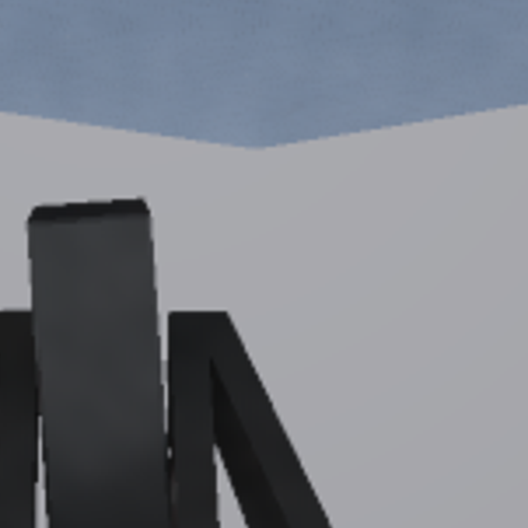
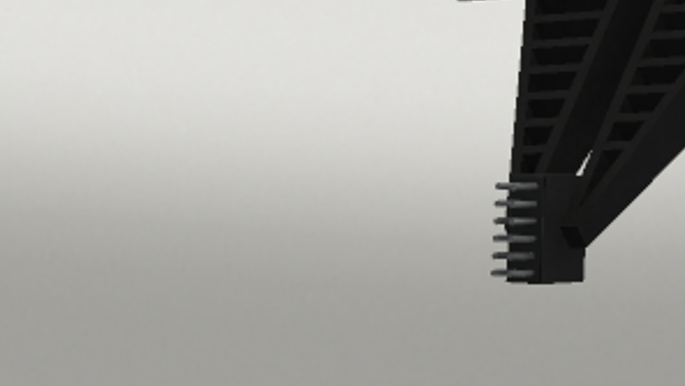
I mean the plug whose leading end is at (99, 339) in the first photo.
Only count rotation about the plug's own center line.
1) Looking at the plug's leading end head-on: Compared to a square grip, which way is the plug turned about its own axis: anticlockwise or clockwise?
clockwise

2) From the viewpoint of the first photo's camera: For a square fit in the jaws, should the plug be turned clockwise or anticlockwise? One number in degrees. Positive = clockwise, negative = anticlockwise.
4

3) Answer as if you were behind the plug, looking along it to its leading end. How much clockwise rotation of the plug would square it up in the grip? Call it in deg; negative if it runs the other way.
4

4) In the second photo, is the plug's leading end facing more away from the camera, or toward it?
toward

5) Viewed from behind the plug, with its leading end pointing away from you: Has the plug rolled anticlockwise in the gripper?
yes
